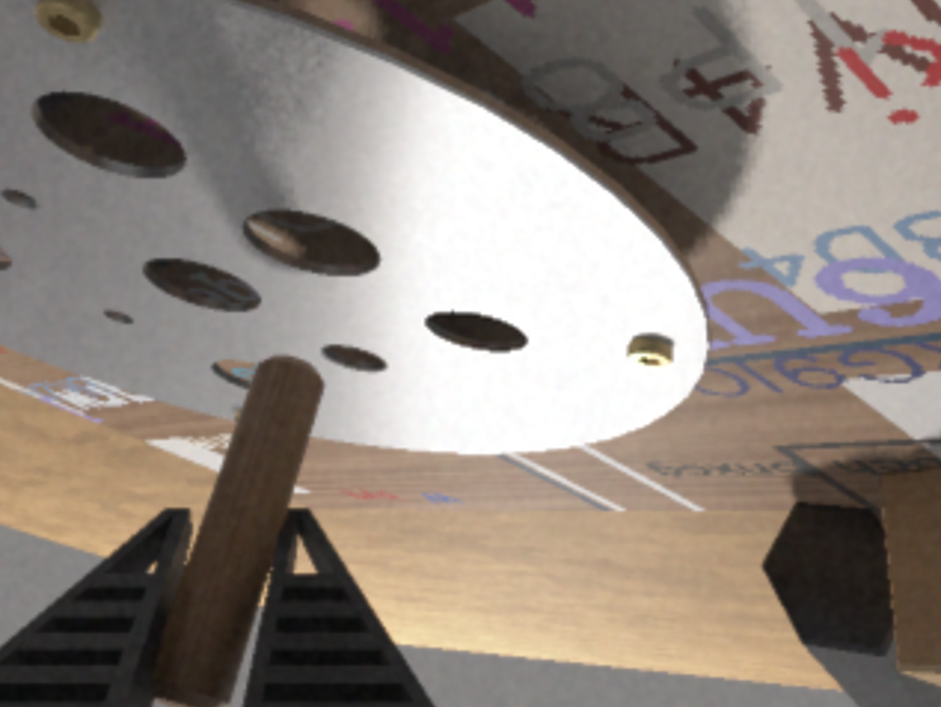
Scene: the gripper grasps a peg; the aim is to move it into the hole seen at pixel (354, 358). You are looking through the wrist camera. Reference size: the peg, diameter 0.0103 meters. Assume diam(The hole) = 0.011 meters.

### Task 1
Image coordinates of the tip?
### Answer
(294, 366)

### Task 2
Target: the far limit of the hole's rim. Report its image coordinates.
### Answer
(350, 368)

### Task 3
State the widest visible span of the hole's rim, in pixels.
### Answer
66 px

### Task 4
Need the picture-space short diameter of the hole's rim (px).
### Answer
21 px

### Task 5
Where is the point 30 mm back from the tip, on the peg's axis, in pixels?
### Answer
(216, 602)

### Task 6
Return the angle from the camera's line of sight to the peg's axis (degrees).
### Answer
70°

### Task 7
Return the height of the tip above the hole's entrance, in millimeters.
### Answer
9 mm

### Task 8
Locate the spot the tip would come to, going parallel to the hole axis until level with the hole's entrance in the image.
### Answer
(310, 309)

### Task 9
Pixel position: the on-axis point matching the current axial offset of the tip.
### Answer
(340, 413)

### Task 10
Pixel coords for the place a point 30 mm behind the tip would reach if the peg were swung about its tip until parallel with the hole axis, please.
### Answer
(226, 607)

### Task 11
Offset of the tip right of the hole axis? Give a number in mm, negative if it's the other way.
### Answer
-9

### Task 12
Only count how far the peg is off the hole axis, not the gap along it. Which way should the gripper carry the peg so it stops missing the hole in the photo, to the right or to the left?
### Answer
It should carry it to the right.

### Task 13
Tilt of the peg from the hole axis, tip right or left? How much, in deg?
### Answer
Right, 2°

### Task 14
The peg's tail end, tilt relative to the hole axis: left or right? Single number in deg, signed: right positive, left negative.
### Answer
-2

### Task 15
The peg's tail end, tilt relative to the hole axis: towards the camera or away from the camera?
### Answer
Towards

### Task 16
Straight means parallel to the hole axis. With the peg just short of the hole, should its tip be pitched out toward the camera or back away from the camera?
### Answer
Out toward the camera

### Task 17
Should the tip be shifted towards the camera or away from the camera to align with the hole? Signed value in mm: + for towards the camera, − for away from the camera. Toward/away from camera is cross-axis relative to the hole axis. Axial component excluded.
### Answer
-18

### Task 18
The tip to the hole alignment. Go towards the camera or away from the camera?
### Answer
Away
